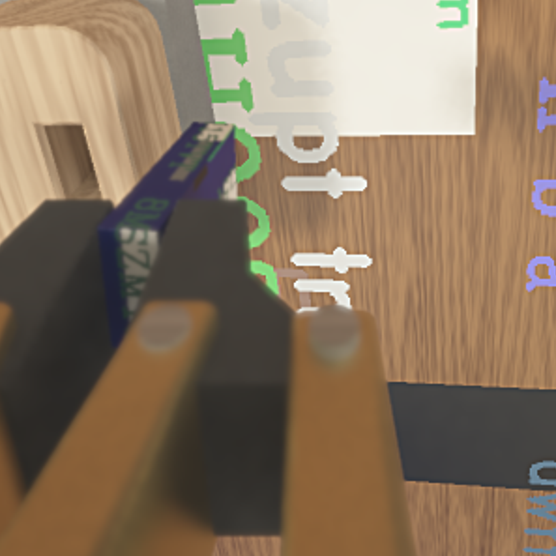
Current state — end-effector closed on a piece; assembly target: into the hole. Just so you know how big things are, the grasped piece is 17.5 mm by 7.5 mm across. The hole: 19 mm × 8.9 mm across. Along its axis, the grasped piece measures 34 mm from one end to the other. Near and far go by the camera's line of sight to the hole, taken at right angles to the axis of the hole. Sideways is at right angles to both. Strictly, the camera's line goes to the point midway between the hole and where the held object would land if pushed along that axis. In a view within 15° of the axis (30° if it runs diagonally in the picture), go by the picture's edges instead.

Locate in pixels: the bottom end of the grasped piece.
(216, 167)

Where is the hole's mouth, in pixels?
(70, 166)

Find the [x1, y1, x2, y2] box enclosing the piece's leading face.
[193, 121, 237, 212]

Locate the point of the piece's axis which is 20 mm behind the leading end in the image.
(174, 230)

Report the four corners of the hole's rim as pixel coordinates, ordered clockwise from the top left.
(39, 128), (79, 126), (100, 203), (63, 203)

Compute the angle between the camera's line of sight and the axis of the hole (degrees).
44.0°

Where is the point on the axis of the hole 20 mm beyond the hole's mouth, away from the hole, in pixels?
(12, 225)

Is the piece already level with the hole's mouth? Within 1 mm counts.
No

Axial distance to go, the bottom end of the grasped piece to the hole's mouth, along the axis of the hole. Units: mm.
12.6 mm

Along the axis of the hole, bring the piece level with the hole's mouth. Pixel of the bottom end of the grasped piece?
(234, 133)

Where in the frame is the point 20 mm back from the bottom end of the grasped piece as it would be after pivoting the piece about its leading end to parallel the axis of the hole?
(176, 241)

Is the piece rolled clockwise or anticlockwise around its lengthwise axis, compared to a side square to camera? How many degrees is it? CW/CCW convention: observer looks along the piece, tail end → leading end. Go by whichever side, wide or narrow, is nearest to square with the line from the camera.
Anticlockwise, 32.7°

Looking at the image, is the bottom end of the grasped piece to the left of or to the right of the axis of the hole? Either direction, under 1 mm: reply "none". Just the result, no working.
Right

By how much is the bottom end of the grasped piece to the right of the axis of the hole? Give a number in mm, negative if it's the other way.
22.4

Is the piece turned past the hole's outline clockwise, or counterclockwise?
clockwise

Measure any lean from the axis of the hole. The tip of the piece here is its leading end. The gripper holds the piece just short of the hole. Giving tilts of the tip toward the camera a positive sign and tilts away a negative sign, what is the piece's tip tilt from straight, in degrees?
-4.3°

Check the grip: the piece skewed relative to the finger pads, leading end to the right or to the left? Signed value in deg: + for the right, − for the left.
6.8

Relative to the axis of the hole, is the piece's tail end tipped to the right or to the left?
Left

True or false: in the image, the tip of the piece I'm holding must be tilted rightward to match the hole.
False

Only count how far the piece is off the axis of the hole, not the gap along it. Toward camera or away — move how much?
30.9 mm away from the camera.

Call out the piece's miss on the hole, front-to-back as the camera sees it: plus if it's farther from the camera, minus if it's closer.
-30.9 mm

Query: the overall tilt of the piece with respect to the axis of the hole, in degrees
5.7°
